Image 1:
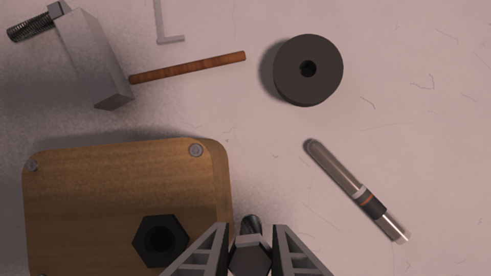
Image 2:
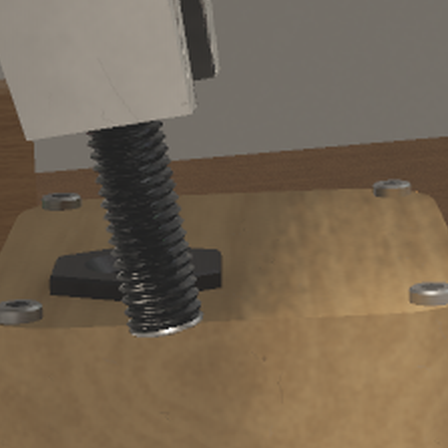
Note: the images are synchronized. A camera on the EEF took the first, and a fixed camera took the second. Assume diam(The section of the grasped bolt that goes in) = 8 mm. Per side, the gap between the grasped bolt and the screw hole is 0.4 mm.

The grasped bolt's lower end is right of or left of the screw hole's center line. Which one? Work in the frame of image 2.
Right

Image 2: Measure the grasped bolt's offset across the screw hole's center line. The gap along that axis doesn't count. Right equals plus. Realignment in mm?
-2.9 mm

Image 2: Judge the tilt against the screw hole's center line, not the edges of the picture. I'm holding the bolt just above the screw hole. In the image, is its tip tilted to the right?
Yes

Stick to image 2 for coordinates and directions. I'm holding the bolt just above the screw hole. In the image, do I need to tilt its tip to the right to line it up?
No

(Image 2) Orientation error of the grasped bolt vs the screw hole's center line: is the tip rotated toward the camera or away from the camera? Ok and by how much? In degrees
2° away

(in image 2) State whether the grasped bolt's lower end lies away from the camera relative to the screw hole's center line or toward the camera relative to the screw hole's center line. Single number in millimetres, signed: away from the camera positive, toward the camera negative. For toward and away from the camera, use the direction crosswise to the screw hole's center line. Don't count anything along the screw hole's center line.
-35.6

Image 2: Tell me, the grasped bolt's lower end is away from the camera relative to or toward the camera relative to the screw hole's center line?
Toward
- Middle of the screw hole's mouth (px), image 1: (159, 241)
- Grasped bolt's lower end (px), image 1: (251, 223)
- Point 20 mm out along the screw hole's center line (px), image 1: (140, 257)
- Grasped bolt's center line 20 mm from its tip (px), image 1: (250, 246)
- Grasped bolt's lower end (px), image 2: (166, 325)
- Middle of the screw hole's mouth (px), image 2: (137, 262)
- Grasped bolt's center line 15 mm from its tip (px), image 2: (136, 185)
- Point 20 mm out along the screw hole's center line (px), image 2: (128, 93)
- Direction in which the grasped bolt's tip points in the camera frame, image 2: [0.17, 0.95, 0.27]
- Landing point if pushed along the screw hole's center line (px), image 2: (167, 332)
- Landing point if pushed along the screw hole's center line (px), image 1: (251, 223)

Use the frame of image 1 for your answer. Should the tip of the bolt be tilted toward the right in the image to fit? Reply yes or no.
yes

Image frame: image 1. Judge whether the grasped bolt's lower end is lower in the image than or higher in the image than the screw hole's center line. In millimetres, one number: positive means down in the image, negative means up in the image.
-7.7

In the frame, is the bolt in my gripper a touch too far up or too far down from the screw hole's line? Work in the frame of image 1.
up
